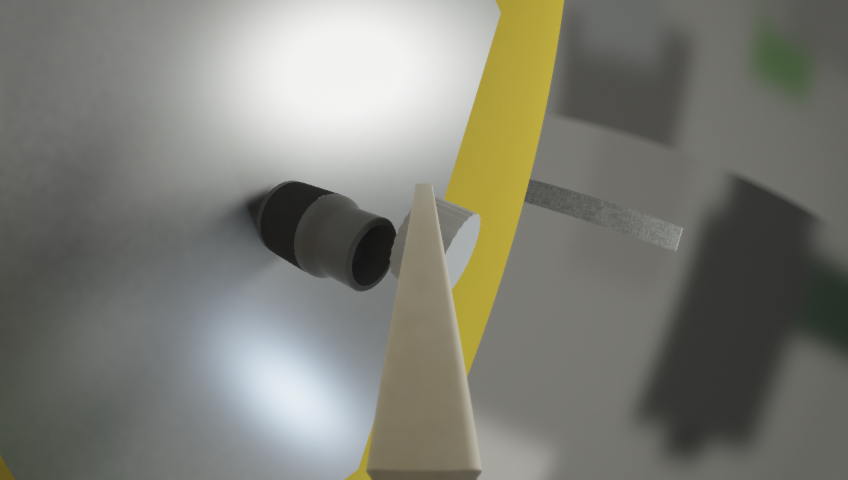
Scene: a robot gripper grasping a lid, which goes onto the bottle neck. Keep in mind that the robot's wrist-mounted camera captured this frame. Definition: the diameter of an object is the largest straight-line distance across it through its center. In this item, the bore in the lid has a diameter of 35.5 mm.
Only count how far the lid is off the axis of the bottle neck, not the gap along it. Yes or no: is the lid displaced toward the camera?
No

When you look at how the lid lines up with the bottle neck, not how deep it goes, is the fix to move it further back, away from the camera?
No

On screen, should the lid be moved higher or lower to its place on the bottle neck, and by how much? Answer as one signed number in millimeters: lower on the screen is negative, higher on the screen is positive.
-14.4 mm

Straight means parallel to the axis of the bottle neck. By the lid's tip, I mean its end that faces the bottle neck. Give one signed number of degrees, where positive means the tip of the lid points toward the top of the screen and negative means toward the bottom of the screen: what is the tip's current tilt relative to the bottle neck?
5

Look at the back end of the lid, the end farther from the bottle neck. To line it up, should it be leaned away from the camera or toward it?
Toward it

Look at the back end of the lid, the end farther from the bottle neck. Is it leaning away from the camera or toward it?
Away
